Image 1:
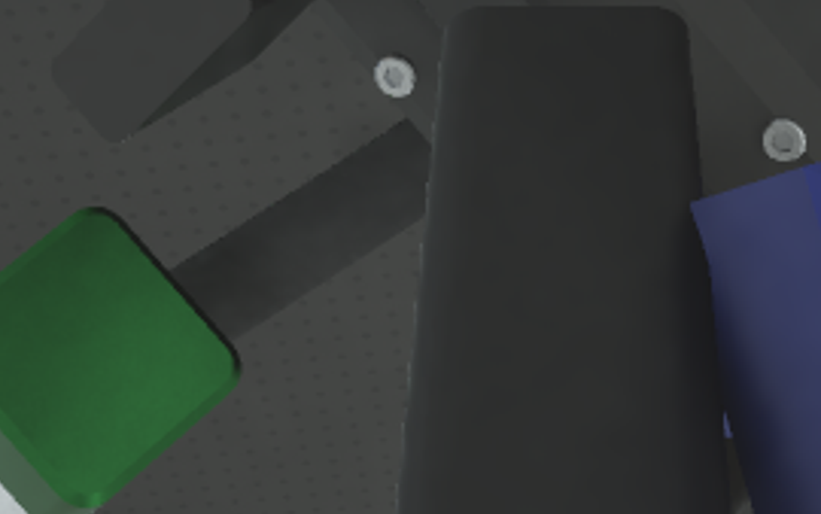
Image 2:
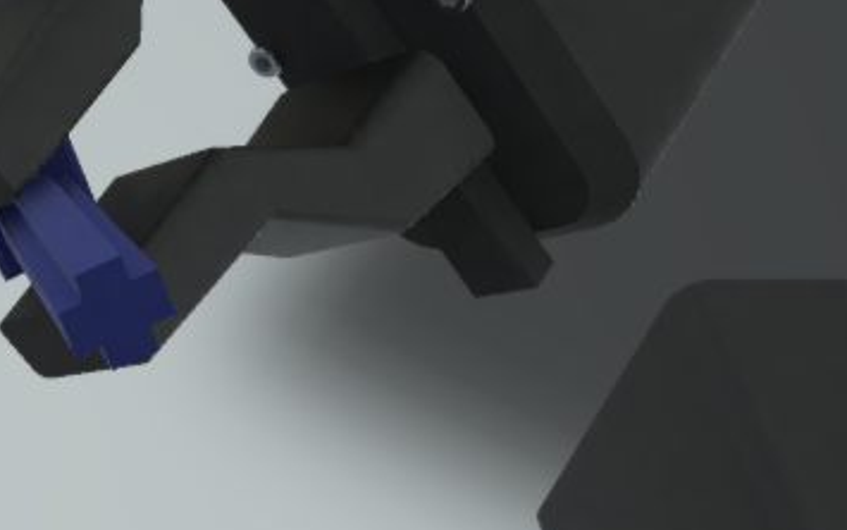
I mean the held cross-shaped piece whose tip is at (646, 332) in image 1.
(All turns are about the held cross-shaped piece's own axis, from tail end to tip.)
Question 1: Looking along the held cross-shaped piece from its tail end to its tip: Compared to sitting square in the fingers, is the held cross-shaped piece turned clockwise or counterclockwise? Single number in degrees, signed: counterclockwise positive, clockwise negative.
16

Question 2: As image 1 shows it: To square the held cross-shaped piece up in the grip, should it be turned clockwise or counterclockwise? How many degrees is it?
16 degrees clockwise

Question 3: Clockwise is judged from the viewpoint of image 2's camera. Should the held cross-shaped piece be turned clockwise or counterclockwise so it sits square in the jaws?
Counterclockwise
